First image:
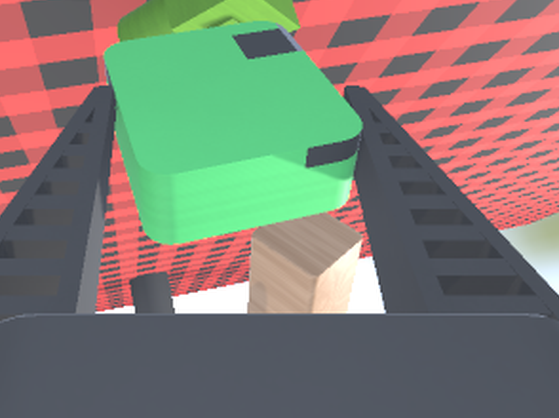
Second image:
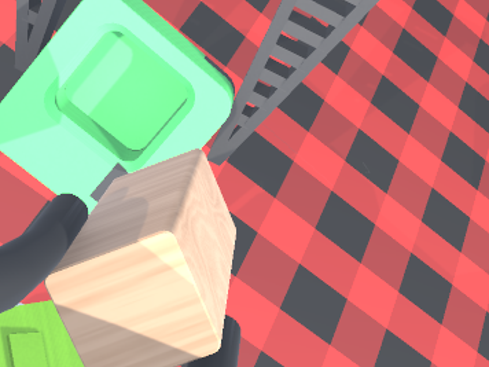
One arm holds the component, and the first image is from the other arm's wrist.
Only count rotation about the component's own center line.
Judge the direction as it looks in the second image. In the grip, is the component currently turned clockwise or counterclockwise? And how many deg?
Clockwise, 28 degrees

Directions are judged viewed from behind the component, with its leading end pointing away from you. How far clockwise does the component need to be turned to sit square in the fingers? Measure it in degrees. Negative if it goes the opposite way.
-28

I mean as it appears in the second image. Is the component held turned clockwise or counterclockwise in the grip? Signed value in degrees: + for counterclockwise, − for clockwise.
-28

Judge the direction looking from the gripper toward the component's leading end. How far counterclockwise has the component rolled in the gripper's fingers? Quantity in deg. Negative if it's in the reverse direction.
-28
